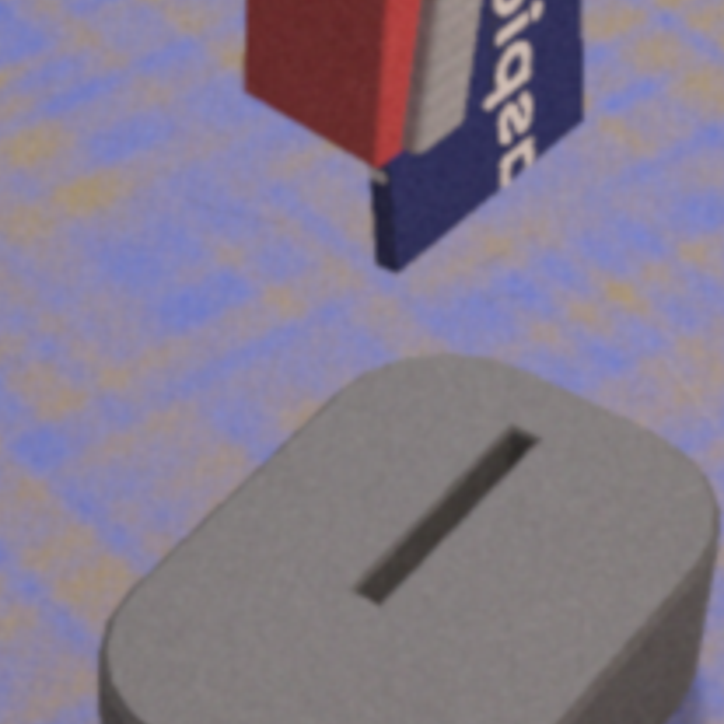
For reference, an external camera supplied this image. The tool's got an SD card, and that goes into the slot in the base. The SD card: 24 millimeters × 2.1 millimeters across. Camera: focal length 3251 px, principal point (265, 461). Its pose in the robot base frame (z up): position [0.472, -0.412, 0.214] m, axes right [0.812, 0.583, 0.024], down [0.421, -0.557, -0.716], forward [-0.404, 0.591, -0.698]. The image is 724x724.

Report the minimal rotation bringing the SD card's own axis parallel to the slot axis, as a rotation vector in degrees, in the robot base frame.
[0, 7, 0]

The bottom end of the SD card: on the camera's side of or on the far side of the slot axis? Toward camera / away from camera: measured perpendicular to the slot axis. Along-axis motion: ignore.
camera's side

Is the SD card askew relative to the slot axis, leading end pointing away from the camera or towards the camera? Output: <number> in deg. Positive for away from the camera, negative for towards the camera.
-4

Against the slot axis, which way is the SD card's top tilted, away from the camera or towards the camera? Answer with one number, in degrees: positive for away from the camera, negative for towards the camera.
4

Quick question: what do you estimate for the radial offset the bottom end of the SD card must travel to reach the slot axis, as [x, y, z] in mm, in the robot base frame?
[-2.2, 2.9, 0.0]

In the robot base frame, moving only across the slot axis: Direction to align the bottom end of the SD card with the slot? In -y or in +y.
+y

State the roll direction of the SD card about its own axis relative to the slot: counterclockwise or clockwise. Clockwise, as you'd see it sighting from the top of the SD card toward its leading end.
clockwise

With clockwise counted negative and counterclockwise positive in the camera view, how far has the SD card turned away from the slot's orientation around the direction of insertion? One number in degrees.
-4°

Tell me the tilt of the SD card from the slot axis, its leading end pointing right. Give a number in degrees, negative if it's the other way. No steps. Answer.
6

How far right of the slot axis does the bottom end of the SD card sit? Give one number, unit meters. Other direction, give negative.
0.0005

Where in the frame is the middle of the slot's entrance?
(447, 512)

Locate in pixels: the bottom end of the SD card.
(482, 193)

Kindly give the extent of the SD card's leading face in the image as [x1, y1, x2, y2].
[375, 114, 584, 276]

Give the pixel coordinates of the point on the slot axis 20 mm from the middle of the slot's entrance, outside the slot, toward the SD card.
(463, 338)

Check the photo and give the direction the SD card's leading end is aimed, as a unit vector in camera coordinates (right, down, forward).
[0.08, 0.76, 0.64]

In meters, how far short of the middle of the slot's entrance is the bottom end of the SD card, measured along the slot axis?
0.0383 m

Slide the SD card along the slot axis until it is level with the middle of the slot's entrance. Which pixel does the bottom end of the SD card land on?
(450, 543)

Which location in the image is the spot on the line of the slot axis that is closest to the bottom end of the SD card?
(479, 162)
